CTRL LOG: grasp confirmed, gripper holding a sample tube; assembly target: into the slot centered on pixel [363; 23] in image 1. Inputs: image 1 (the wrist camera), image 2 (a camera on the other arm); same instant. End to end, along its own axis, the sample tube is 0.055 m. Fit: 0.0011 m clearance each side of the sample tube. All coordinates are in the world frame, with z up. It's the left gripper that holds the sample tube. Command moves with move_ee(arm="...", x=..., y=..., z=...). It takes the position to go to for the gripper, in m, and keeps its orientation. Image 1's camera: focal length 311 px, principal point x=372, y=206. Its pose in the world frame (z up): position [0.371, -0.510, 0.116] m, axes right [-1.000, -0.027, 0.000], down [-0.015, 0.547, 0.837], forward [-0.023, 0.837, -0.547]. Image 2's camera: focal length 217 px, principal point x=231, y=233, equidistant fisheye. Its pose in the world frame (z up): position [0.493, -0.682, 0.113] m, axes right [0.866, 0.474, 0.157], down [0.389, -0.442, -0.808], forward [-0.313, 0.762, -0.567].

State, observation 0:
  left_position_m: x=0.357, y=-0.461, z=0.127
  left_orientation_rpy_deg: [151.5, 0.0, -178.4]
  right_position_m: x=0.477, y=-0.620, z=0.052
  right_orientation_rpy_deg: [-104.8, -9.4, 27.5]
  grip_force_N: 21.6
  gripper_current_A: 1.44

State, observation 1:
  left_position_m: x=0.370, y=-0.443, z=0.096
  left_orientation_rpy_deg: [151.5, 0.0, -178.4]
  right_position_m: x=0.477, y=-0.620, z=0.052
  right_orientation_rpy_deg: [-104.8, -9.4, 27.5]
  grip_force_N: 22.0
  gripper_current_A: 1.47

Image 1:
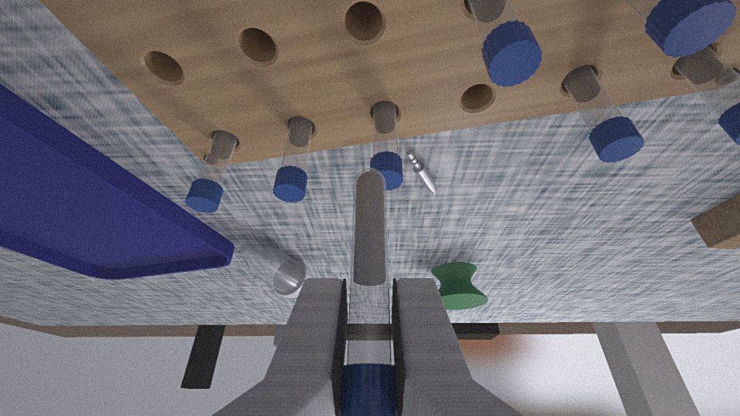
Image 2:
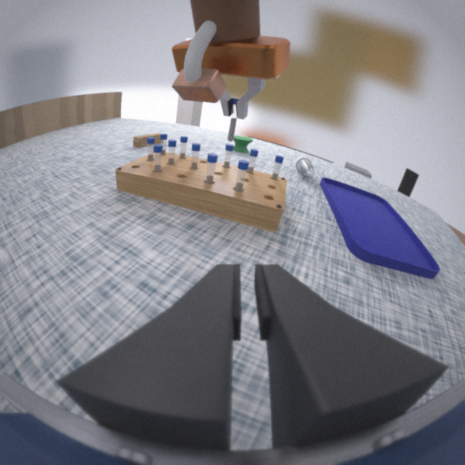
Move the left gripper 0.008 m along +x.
move_ee(arm="left", x=0.378, y=-0.443, z=0.096)

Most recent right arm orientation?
[-104.8, -9.4, 27.5]
